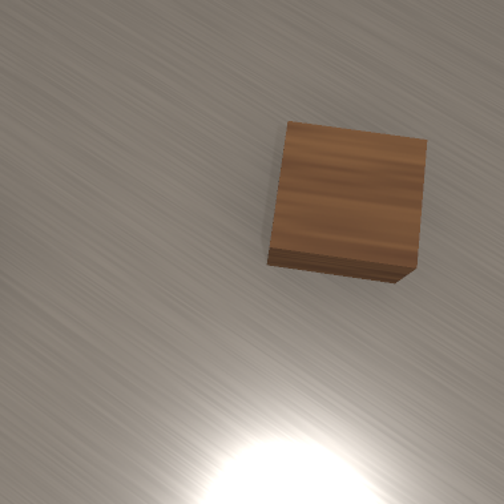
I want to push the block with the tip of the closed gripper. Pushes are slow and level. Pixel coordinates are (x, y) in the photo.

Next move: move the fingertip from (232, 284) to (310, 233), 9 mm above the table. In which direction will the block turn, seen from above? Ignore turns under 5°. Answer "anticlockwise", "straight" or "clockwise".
straight
